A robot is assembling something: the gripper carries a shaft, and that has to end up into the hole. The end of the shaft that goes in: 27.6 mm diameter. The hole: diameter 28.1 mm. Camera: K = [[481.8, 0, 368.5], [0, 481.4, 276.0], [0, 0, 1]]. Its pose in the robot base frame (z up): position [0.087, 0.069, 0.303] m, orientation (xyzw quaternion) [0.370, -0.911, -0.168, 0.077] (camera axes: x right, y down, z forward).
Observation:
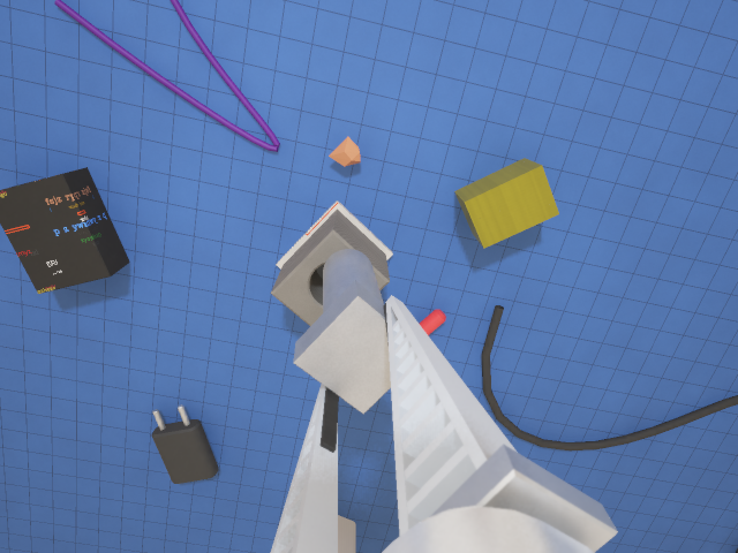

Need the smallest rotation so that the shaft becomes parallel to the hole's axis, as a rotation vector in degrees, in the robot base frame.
[-4, 2, 0]
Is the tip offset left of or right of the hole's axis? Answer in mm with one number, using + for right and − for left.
+6.8
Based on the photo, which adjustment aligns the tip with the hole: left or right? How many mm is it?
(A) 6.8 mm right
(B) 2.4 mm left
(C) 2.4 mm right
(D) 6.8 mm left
D
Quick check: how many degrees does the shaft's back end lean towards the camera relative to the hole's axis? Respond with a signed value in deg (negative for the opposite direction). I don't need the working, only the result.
+2
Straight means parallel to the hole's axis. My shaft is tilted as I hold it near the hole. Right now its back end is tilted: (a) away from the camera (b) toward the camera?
b
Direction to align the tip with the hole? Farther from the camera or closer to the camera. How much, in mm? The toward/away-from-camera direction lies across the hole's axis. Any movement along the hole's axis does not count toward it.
9.8 mm farther
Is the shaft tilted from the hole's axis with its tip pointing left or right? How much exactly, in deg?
4° left
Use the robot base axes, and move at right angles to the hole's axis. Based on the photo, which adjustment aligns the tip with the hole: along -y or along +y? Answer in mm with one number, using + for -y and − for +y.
-12.0
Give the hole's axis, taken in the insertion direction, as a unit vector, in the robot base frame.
[0.00, 0.00, -1.00]
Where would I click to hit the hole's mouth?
(334, 286)
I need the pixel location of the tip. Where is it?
(348, 273)
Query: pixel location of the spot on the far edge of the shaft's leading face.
(345, 296)
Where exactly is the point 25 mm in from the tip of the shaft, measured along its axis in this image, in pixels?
(350, 289)
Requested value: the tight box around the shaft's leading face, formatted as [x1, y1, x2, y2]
[322, 248, 372, 296]
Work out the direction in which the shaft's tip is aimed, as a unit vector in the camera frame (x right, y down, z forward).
[-0.09, -0.34, 0.94]
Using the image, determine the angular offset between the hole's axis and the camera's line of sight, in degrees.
23
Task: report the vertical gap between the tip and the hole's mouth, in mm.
2.4
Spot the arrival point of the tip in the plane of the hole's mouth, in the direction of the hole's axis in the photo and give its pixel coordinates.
(348, 271)
